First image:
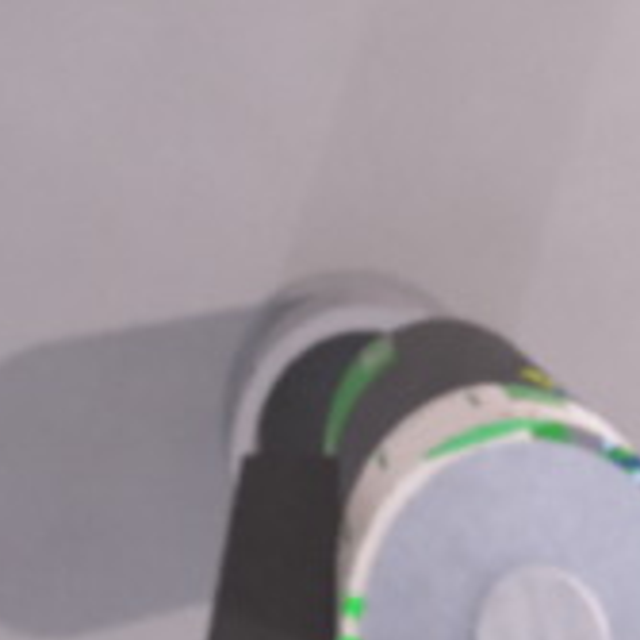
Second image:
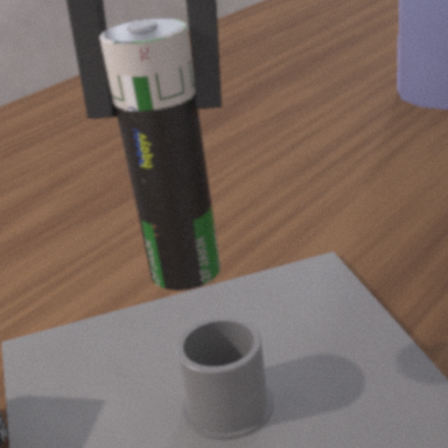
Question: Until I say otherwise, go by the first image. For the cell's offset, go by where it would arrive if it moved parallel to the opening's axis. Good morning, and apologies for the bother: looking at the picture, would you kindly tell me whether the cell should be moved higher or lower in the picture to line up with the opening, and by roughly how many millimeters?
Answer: Lower, by 5 mm

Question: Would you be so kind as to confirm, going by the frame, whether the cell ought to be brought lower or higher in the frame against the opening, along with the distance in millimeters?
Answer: Lower, 5 mm

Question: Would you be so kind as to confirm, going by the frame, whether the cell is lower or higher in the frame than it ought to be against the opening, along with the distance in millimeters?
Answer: Higher, 5 mm

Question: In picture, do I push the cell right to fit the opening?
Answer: No

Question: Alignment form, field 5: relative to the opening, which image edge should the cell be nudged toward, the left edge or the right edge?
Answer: Left edge
